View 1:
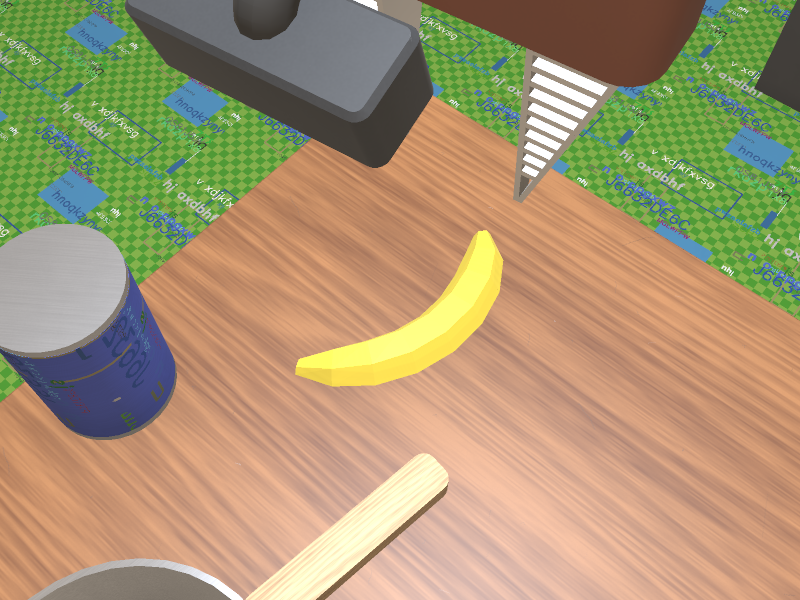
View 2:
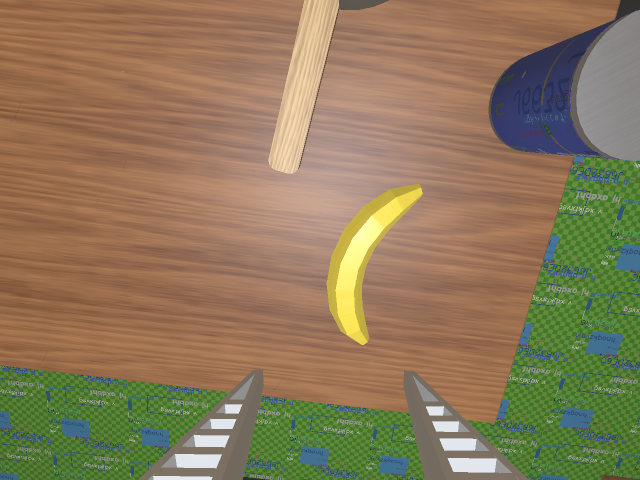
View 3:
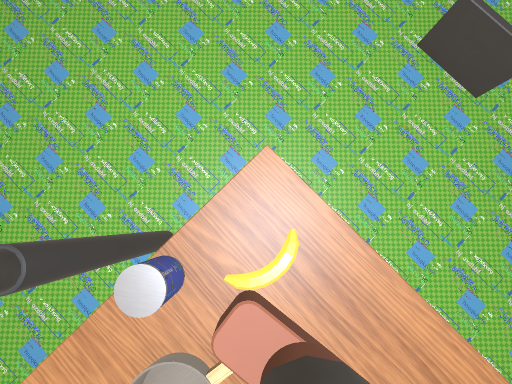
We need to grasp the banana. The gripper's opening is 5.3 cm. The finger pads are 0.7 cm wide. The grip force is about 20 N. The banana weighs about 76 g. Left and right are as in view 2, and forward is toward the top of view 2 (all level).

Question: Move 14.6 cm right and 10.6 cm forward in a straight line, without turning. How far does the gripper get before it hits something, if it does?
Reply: All the way
